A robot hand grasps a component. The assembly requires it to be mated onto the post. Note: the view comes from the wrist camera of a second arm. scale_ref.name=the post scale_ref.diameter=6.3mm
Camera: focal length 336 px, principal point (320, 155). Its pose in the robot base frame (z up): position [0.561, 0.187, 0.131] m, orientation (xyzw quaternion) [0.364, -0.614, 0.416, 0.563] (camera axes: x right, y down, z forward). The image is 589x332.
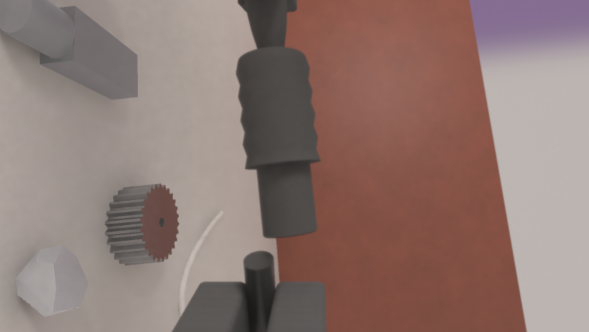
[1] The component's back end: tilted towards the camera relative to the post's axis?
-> No

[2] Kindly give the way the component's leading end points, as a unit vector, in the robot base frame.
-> [-0.88, 0.48, 0.02]

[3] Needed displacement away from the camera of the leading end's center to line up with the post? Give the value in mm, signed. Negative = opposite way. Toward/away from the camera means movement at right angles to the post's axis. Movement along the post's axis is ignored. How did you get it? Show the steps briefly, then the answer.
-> Leading end at (290, 233), post at (258, 259)
Gap along the axis ≈ 2.6 mm
Pushed straight on, it lands at (291, 243)
Its miss has a component of 13.2 px away from the camera
Scale that way ≈ 2.78 px/mm
Offset = 13.2 / 2.78 = 4.7 mm
=> -4.7

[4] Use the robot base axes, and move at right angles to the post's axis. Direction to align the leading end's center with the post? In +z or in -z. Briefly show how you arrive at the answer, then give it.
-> Move right ≈ -7.1 mm, along [-0.11, -0.13, 0.99]
Move away from the camera ≈ -4.8 mm, along [-0.04, -0.99, -0.14]
z: -7.1 × 0.99 + -4.8 × -0.14 = -6.4 mm
=> -z

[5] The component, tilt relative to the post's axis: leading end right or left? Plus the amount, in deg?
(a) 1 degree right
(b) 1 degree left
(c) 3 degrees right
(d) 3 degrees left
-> c

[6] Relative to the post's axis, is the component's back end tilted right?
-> No

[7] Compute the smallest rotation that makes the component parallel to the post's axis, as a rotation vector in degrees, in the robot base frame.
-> [-3, -6, 25]

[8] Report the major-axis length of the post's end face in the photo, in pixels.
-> 31

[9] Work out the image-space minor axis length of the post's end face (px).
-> 18

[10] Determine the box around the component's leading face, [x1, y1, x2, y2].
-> [263, 228, 317, 238]

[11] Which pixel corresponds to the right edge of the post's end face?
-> (273, 258)
